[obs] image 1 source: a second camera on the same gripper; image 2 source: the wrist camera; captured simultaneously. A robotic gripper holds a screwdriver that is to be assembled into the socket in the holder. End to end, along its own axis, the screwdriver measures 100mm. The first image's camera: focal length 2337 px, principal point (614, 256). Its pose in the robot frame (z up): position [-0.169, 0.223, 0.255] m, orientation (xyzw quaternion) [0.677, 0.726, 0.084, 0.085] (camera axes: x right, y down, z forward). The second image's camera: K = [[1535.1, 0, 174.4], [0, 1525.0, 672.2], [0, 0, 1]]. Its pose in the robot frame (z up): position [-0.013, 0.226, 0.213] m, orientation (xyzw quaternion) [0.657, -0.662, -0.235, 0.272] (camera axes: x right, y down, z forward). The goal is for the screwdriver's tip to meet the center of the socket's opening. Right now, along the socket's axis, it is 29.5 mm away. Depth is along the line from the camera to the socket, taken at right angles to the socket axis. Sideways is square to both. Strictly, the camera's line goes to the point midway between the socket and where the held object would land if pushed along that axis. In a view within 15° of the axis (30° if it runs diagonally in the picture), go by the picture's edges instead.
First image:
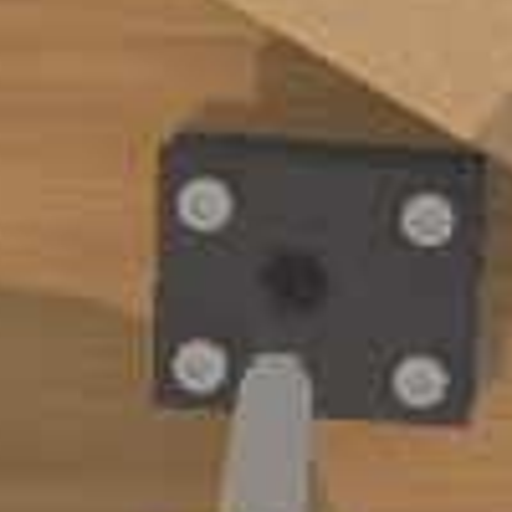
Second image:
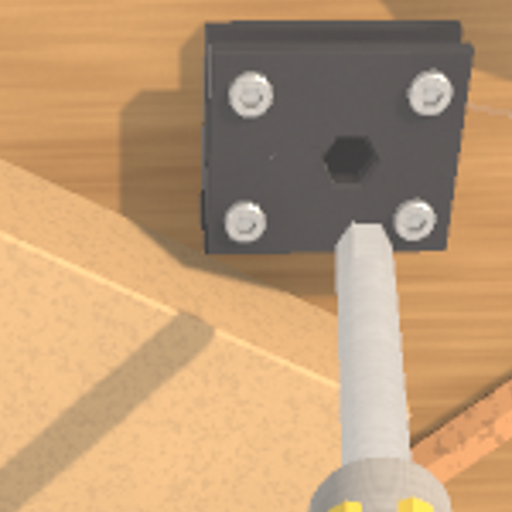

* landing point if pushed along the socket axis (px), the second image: (333, 147)
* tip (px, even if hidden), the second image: (363, 244)
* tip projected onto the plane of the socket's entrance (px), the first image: (316, 304)
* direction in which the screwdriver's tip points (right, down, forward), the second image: [0.07, -0.67, 0.74]

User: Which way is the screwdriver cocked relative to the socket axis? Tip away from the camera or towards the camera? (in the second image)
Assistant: away

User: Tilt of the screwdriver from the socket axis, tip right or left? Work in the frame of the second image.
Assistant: right

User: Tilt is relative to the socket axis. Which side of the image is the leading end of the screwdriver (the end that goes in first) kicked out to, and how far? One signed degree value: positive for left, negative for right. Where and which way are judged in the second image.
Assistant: -6°
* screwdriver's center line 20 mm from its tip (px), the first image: (269, 448)
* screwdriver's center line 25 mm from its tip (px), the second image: (369, 346)
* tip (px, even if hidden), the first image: (276, 382)
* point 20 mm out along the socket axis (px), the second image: (370, 226)
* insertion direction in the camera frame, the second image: [-0.05, -0.67, 0.74]

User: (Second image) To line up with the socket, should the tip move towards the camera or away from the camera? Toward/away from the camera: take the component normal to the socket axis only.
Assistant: away

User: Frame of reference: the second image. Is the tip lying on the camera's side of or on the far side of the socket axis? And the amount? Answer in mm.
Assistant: 3 mm to the camera's side
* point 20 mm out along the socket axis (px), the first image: (268, 332)
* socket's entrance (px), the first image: (296, 283)

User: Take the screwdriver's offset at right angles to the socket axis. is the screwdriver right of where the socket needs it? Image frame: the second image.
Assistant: no
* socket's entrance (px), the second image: (348, 162)
